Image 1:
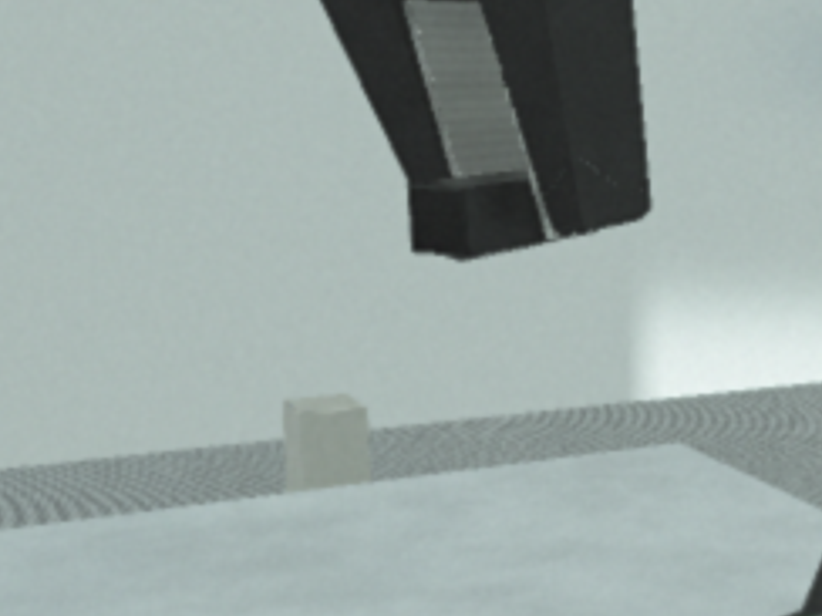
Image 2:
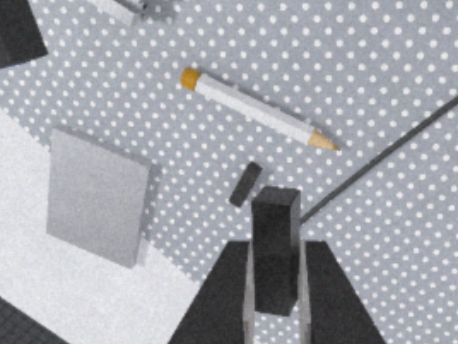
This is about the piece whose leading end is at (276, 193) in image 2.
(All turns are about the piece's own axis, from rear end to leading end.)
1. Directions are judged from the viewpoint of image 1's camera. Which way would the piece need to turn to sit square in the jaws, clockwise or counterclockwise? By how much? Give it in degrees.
15.7° counterclockwise
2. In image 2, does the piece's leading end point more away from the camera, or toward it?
toward
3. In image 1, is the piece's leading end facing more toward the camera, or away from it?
toward
